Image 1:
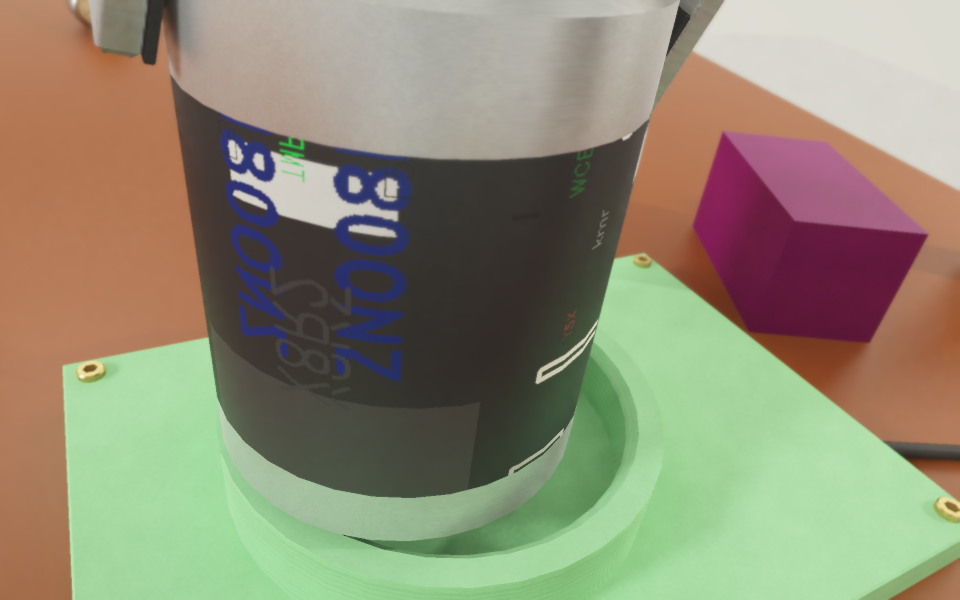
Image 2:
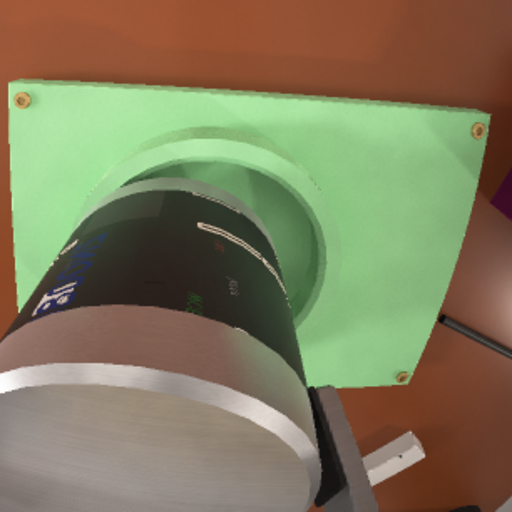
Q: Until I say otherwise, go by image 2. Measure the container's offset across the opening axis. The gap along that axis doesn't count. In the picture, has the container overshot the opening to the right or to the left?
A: It has overshot to the left.
